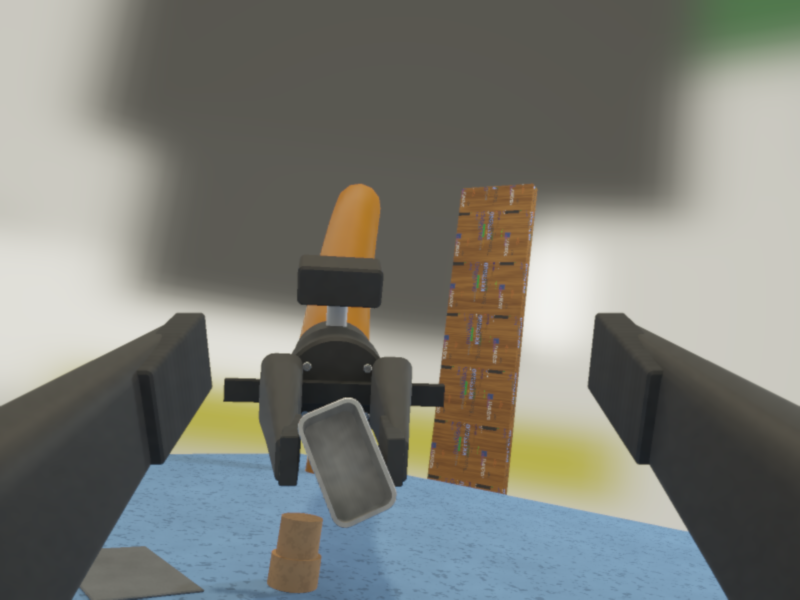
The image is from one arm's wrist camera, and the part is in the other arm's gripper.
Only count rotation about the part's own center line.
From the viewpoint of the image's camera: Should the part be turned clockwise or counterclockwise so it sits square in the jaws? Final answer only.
clockwise
